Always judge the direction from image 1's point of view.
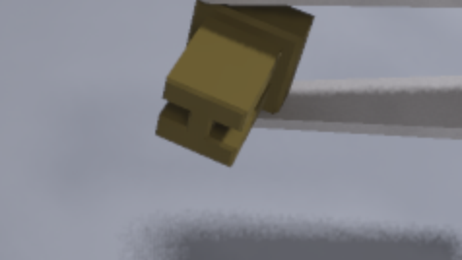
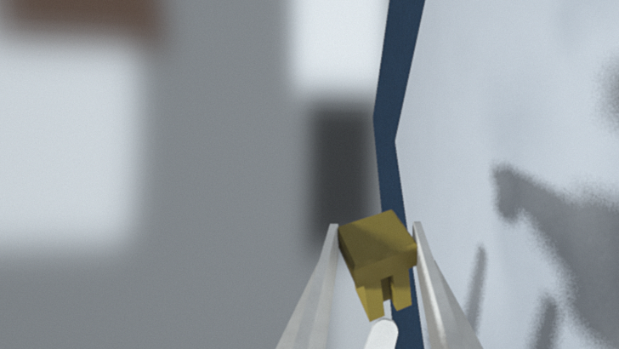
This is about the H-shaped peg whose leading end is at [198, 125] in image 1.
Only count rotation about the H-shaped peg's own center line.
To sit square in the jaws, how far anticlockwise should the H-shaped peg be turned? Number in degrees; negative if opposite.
20
